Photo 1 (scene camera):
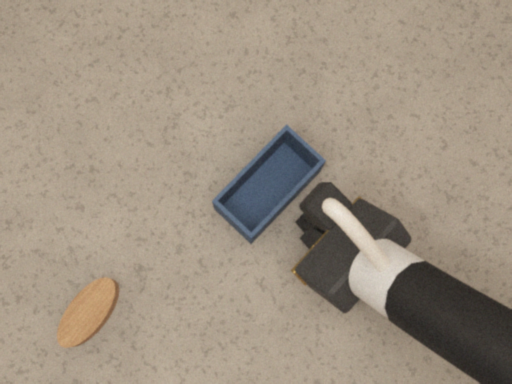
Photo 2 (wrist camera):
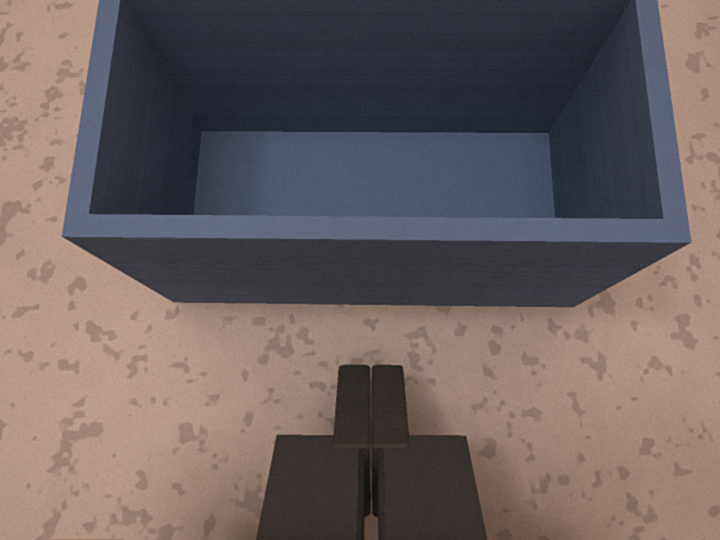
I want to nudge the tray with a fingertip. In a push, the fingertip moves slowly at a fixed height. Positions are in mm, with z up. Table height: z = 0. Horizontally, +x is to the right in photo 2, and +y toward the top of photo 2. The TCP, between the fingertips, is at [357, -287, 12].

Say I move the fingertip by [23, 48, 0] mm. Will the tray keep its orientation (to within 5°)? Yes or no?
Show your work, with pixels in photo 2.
The push goes from [371, 398] to [464, 201].
In photo 2, it goes mostly up.
The center of mass is at [373, 174]. Projected to the push's height, it's at [373, 193].
The push's line passes right of the center of mass.
Pushing up, right of the center of mass, turns it counterclockwise.
Answer: No
